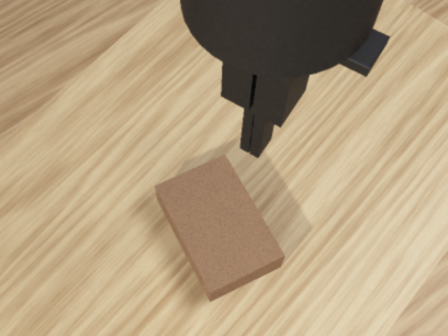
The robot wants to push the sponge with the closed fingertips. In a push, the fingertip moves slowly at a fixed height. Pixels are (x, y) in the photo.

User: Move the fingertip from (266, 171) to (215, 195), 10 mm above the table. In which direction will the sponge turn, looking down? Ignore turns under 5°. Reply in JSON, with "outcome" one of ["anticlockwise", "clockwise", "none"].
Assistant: {"outcome": "anticlockwise"}
